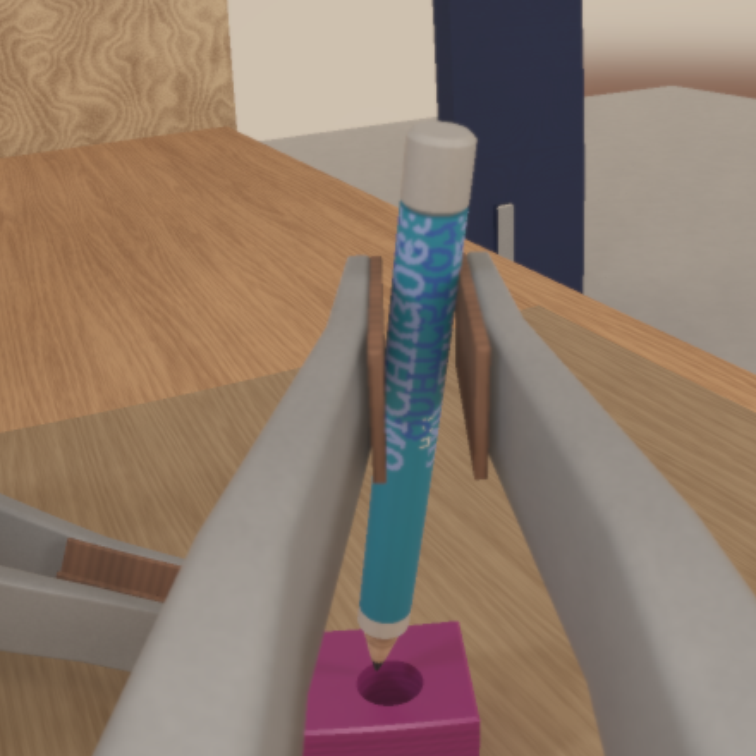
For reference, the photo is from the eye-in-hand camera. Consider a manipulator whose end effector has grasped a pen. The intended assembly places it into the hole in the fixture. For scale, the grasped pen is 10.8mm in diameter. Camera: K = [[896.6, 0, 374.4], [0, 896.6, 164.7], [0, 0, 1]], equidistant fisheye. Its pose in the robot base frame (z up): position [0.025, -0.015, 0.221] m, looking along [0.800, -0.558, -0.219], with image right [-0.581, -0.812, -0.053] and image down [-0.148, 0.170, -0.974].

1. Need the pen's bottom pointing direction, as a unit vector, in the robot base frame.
[0.17, 0.04, -0.98]
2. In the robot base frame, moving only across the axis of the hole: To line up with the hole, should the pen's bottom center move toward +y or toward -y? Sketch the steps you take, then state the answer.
Move to the right ≈ 2.7 mm, along [-0.55, -0.84, 0.00]
Move further from the camera ≈ -2.6 mm, along [0.84, -0.55, 0.00]
y: 2.7 × -0.84 + -2.6 × -0.55 = -0.8 mm
Answer: -y
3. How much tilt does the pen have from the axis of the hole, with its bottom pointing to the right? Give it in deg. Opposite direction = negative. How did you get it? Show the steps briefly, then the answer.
Bottom at [376, 668]
50 mm back along its center line: [397, 508]
If it were straight, that would be at [363, 489]
The difference has a component of 33.0 px to the right
At about 5.23 px/mm, that's 33.0 / 5.23 = 6.3 mm
Its rear end leans asin(6.3 / 50) = 7° that way, so its bottom points to the left
Answer: -7
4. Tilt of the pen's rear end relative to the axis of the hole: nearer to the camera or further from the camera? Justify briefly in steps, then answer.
If it were straight, the pen would be seen about 45° from end-on
It's seen about 38° from end-on
Its rear end leans 45 - 38 = 7° nearer to the camera, so its bottom points further from the camera
Answer: nearer
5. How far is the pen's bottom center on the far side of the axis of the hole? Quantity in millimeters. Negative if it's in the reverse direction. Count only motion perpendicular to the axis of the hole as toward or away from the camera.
+2.6
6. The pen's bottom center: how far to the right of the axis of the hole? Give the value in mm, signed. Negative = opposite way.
-2.7
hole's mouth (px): [389, 682]
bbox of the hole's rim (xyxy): [356, 660, 423, 706]
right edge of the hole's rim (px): [423, 680]
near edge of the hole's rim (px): [391, 705]
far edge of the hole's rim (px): [388, 660]
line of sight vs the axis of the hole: 44°
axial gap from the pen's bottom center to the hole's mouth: 2.2 mm
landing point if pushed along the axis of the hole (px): [377, 675]
